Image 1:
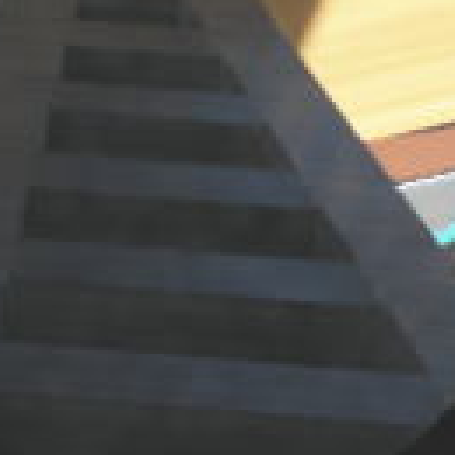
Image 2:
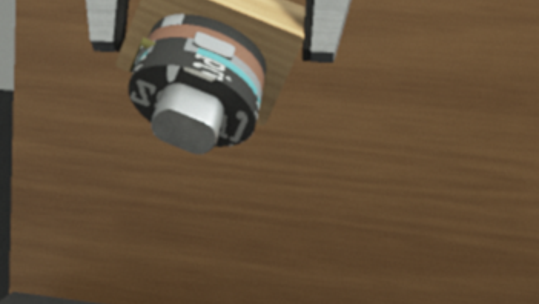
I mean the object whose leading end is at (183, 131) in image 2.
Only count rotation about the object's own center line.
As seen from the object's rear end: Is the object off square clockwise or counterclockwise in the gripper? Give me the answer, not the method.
counterclockwise

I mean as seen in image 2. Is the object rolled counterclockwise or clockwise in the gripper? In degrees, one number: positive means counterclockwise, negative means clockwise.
-20

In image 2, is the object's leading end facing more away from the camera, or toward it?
toward

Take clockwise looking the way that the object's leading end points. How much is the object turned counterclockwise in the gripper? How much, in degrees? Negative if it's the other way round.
+20
